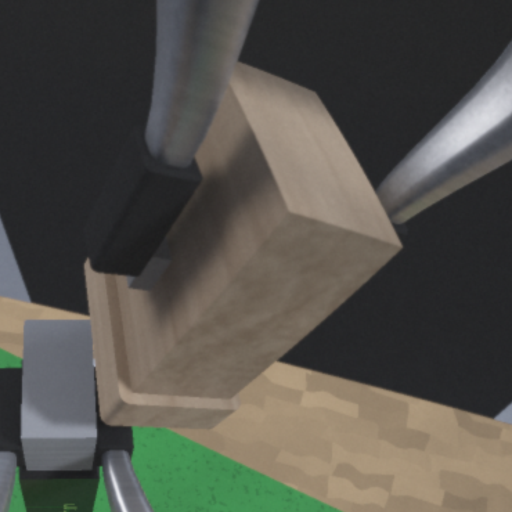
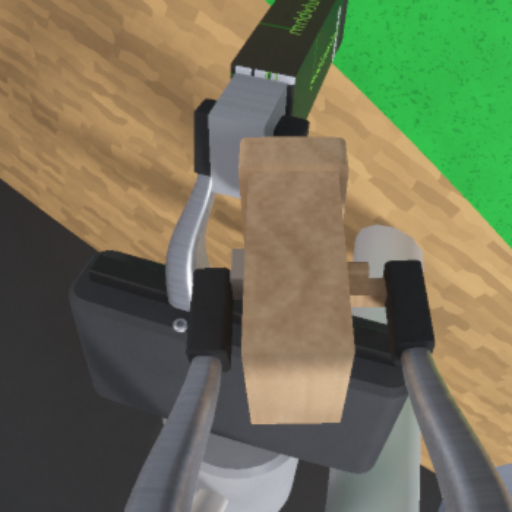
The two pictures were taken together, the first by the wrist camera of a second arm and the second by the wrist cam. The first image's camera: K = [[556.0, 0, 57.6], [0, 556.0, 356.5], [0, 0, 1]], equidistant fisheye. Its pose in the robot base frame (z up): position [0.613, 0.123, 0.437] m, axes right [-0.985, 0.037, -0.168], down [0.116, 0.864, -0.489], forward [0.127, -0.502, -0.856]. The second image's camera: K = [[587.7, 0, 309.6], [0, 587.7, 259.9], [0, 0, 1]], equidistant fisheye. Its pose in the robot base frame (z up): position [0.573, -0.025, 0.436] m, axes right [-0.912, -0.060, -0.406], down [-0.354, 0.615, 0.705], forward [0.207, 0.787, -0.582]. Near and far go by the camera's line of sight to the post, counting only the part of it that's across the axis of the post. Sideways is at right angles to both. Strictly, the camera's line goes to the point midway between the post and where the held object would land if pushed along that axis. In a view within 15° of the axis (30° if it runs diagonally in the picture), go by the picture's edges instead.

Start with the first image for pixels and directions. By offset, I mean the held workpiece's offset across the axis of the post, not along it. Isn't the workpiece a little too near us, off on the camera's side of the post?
No
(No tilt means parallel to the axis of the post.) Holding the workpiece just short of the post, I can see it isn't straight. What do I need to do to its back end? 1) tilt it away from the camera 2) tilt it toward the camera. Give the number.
2
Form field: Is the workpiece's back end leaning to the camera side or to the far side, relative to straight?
The back end leans 2.7° to the far side.
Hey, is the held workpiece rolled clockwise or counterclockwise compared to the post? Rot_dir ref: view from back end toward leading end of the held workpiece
counterclockwise
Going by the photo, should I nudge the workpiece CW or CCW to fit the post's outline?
Nudge it 3.1° CW.
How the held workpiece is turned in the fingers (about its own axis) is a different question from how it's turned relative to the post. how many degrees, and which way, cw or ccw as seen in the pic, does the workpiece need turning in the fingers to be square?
3.1° ccw
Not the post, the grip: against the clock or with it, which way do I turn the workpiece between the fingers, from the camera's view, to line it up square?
against
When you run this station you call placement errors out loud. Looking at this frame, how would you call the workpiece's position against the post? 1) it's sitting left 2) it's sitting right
2
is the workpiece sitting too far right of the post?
yes
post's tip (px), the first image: (58, 375)
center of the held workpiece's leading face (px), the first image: (148, 341)
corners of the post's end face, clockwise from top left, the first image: (24, 320), (91, 319), (96, 437), (21, 438)
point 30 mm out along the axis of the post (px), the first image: (57, 278)
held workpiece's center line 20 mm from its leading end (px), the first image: (199, 277)
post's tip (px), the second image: (236, 161)
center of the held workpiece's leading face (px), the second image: (292, 192)
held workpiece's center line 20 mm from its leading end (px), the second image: (293, 262)
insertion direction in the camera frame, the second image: [0.25, -0.75, 0.61]
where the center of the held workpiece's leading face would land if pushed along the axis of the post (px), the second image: (301, 169)
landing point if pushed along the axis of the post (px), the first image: (142, 363)
